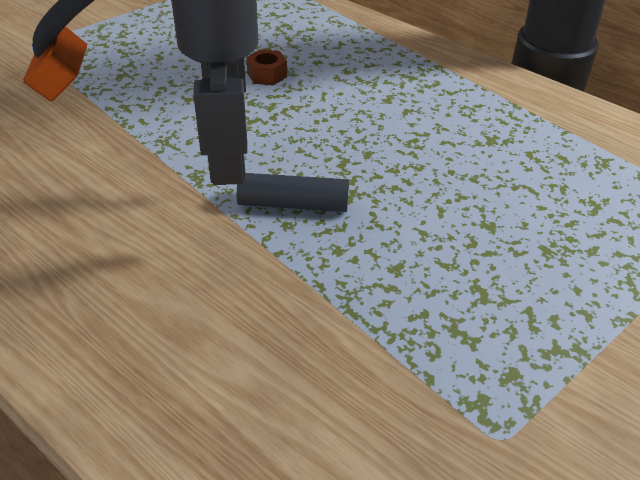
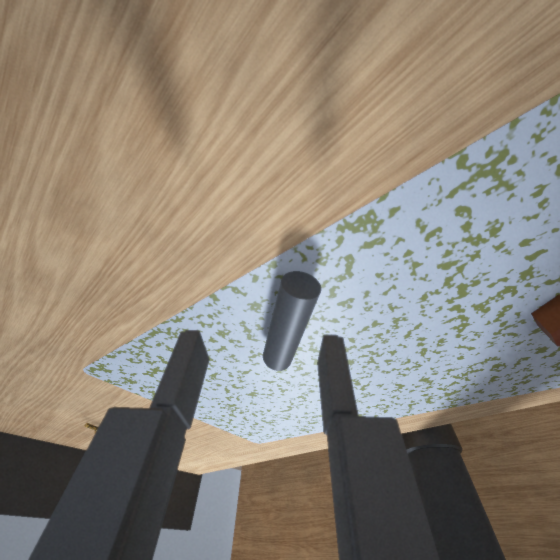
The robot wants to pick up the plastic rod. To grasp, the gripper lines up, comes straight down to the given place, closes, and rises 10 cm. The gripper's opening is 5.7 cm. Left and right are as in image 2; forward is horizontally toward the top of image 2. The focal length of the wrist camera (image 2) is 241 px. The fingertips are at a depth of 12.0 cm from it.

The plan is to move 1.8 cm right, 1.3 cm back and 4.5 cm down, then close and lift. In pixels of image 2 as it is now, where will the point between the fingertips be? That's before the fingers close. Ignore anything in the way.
[295, 300]

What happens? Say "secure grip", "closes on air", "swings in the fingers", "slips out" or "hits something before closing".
slips out

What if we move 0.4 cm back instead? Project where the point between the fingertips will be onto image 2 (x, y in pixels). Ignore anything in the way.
[262, 352]

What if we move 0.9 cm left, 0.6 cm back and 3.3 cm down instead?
[252, 305]
